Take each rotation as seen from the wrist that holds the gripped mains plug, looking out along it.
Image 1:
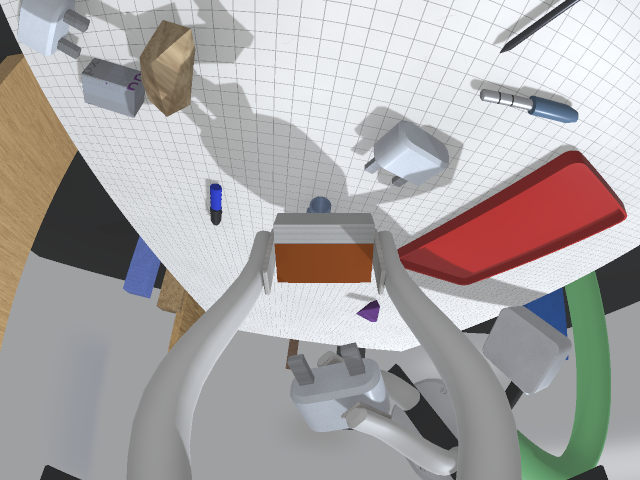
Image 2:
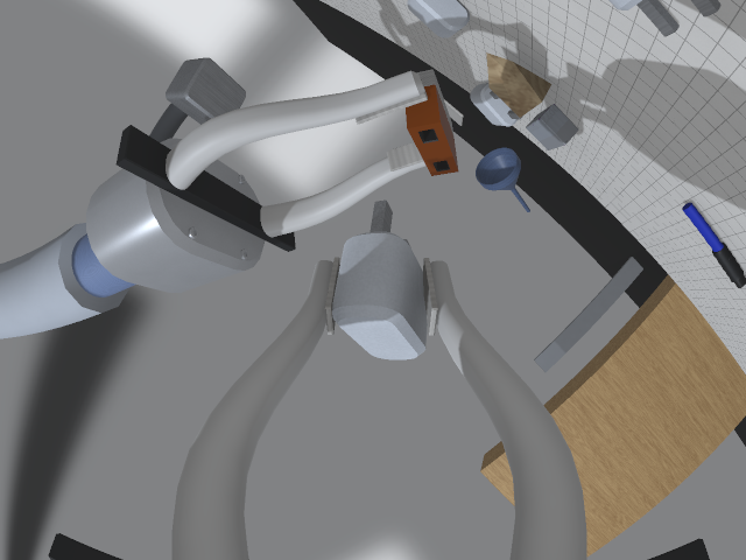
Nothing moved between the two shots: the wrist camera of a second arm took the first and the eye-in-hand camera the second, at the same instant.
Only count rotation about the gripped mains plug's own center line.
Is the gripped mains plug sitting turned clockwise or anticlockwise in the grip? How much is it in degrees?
anticlockwise, 20.3°
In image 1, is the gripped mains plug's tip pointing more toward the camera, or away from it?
toward
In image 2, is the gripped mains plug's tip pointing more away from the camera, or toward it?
away
